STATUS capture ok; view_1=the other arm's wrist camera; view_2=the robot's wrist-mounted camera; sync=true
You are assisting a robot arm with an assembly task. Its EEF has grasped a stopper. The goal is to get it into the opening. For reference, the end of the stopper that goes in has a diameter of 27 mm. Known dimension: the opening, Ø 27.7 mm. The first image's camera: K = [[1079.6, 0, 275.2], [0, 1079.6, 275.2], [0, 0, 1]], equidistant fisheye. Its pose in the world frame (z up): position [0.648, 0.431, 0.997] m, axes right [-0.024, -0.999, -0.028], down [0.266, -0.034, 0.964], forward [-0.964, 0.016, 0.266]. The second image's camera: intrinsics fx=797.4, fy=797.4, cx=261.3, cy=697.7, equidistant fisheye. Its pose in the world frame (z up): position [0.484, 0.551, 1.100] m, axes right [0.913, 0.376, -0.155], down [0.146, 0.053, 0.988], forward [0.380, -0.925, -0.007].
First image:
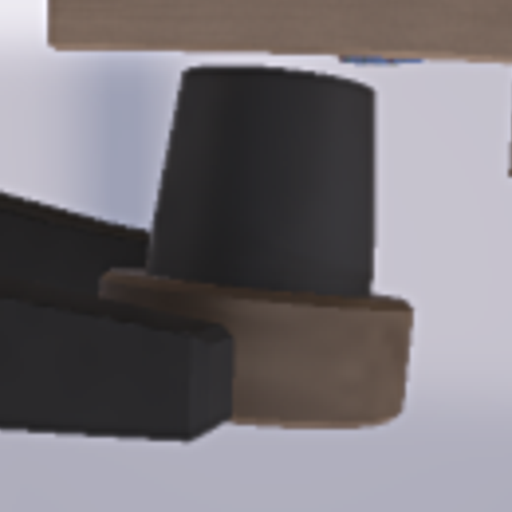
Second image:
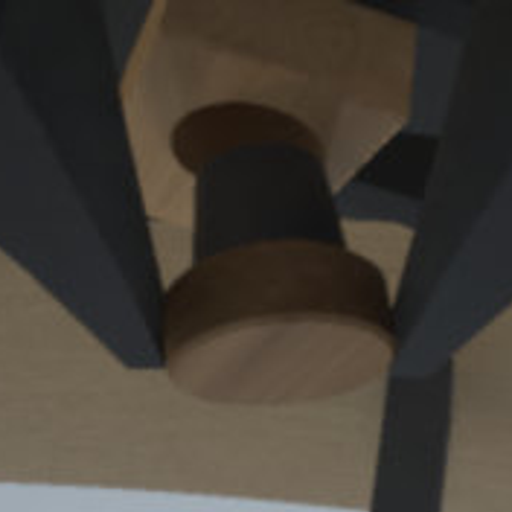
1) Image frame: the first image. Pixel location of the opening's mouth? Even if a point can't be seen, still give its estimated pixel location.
x=264, y=47
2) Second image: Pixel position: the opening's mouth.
x=246, y=151
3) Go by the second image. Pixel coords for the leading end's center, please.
x=260, y=181
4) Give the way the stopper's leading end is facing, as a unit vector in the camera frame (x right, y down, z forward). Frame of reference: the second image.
[-0.10, -1.00, -0.02]
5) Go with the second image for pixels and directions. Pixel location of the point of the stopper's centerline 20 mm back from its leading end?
x=271, y=272
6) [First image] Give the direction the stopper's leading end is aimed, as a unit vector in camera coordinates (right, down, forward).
[0.10, -0.99, -0.03]
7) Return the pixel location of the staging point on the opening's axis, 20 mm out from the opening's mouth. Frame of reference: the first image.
x=260, y=204
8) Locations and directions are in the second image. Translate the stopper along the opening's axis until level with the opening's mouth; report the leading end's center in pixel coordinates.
x=263, y=164
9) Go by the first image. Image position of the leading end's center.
x=279, y=83
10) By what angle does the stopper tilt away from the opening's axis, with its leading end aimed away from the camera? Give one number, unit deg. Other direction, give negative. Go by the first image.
13
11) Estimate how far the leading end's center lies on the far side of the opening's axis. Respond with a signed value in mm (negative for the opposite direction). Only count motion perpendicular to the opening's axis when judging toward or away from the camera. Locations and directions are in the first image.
-4.2
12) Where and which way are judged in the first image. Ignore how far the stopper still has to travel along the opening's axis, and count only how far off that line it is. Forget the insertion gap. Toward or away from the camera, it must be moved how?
Away from the camera
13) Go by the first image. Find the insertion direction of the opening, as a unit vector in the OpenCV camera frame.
[0.03, -0.97, -0.25]
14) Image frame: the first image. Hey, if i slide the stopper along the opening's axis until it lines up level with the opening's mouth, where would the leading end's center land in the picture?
x=280, y=48
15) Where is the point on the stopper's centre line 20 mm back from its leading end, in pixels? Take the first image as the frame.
x=262, y=247
